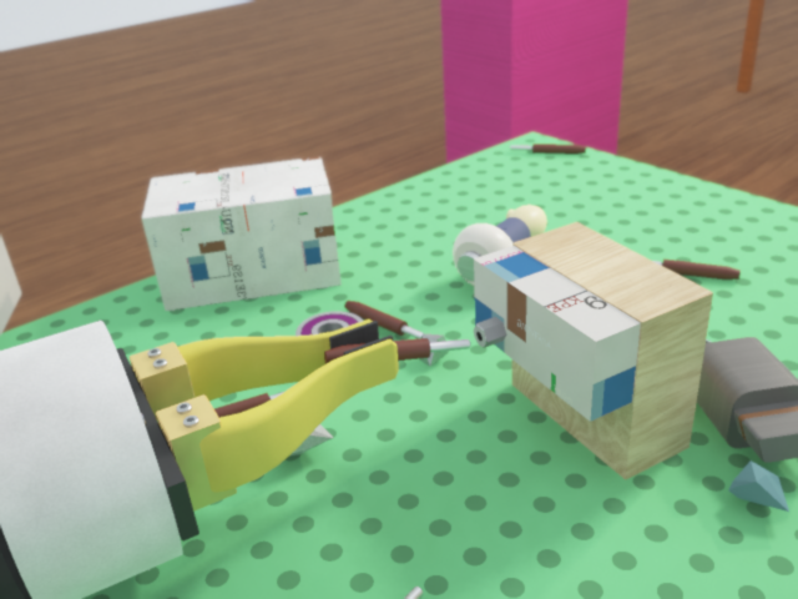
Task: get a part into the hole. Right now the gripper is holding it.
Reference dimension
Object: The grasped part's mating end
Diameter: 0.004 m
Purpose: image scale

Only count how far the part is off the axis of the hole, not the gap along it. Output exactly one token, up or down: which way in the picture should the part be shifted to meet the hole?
up

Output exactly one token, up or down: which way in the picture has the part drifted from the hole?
down

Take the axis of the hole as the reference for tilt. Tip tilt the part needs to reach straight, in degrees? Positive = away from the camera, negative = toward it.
+4.3°

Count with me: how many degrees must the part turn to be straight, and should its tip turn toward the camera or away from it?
4.3 degrees, away from the camera.

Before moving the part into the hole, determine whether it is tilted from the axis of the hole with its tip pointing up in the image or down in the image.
Down

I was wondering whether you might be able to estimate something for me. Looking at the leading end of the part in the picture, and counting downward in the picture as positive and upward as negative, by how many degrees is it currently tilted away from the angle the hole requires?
+14.3°
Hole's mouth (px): (479, 336)
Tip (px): (469, 343)
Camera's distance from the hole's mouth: 32.8 cm
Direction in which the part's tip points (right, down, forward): [0.95, -0.07, 0.29]
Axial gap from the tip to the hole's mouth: 6.1 mm
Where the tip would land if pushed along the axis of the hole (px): (481, 339)
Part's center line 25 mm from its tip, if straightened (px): (416, 364)
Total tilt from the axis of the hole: 14.9°
